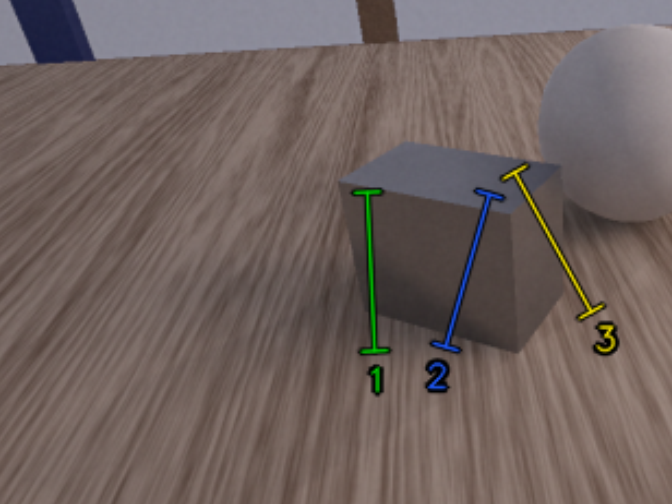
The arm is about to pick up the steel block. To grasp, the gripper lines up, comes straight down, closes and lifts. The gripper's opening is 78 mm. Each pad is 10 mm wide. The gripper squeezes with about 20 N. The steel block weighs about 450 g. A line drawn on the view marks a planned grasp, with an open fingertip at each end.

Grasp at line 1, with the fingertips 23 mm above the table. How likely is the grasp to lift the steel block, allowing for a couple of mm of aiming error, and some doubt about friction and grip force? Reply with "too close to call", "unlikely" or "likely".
unlikely
